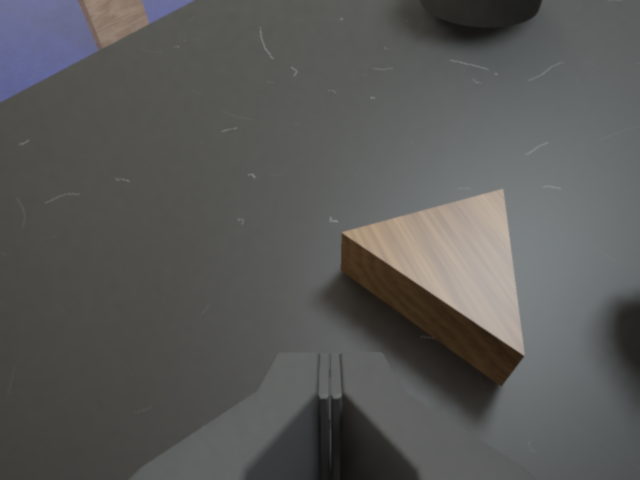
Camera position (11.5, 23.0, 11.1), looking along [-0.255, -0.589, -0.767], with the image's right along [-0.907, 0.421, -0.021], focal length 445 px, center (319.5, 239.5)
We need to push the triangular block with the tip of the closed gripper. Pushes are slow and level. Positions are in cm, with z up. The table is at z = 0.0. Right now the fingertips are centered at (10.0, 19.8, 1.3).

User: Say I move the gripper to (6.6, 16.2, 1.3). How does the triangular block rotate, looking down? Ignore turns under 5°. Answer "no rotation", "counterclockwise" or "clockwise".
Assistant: clockwise

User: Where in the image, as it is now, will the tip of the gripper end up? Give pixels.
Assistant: (381, 238)

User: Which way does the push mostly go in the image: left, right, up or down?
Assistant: up

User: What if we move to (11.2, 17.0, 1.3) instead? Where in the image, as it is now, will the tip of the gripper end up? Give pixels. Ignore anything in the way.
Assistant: (236, 323)

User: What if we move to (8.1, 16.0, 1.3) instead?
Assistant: (331, 252)
